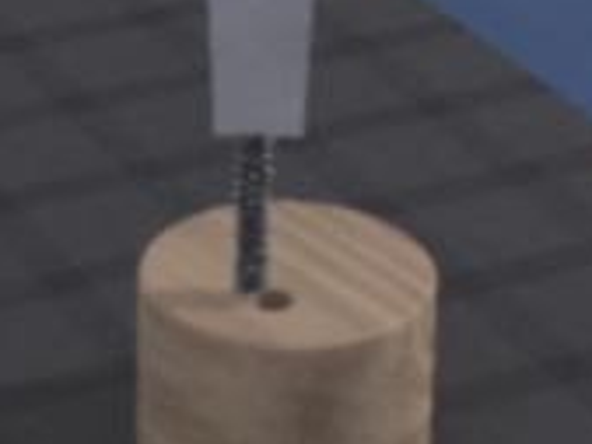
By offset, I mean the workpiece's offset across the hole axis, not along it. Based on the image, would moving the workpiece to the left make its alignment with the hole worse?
Yes

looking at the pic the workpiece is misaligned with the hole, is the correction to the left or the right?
to the right

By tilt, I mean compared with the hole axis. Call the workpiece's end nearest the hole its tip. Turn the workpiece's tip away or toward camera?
away

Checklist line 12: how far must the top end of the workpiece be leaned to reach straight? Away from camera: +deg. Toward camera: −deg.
-20.7°

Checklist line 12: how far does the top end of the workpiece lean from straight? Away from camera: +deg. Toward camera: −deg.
20.7°
